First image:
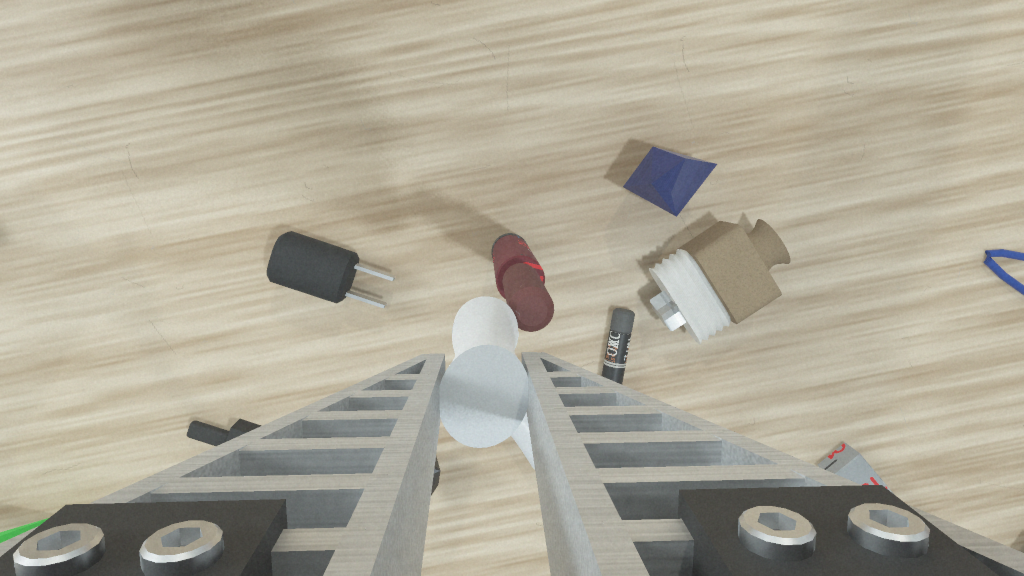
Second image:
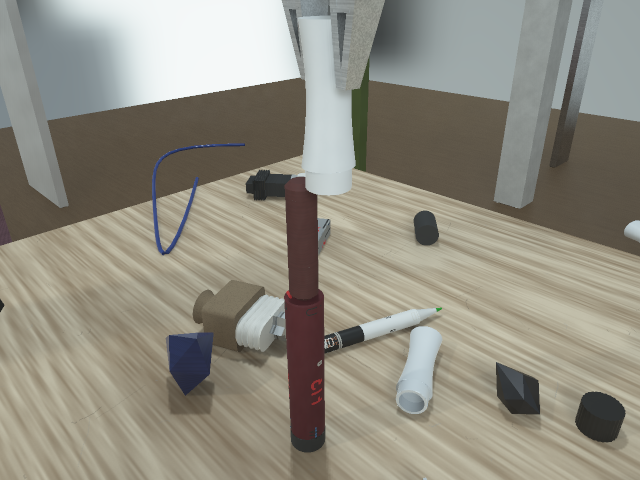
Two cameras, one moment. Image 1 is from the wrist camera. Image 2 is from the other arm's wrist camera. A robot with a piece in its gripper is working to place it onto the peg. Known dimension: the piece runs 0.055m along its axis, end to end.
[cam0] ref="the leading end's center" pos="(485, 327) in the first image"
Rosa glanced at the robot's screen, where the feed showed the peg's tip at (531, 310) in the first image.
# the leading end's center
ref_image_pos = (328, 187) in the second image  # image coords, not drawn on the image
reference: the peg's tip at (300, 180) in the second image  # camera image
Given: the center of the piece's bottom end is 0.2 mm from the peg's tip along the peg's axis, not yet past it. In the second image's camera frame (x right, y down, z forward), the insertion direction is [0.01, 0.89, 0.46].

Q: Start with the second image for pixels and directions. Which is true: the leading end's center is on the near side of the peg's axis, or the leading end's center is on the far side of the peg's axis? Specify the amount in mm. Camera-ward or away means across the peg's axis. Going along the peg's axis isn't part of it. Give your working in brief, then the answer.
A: The second image: leading end at (328, 187), peg at (300, 180)
The first image: leading end at (485, 327), peg at (531, 310)
Let g be the gap along the axis, d the offset away from the second image's camera, and s the offset to the right in the second image
s ≈ 10.0 mm
In the second image it looks -2.6 mm out along the axis: 0.94 g + 0.35 d - 0.01 s = -2.6
In the first image it looks -0.1 mm out along the axis: 0.22 g + 0.78 d + 0.59 s = -0.1
Solving: g = 0.2 mm, d = -7.8 mm
Answer: 7.8 mm to the near side

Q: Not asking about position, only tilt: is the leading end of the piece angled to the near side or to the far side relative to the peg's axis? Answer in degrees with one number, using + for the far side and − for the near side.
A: +1

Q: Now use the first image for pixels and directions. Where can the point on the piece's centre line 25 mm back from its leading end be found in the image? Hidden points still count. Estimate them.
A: (484, 352)

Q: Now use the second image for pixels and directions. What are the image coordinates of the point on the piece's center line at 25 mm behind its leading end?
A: (328, 116)

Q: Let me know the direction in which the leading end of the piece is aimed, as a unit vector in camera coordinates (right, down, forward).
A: [0.01, 0.88, 0.47]

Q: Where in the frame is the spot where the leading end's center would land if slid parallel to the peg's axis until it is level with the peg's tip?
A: (328, 187)

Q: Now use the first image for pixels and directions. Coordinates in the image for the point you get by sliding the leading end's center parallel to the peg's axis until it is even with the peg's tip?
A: (485, 327)

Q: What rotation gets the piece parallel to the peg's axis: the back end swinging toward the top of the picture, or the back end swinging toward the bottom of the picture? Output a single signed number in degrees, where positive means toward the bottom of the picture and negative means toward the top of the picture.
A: 0
